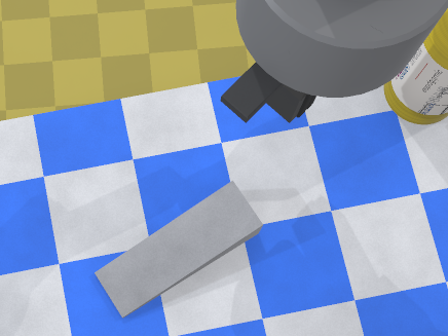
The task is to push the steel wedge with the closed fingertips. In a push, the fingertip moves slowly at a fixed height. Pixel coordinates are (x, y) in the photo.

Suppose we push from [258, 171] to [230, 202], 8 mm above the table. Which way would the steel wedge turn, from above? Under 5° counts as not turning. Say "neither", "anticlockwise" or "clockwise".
neither
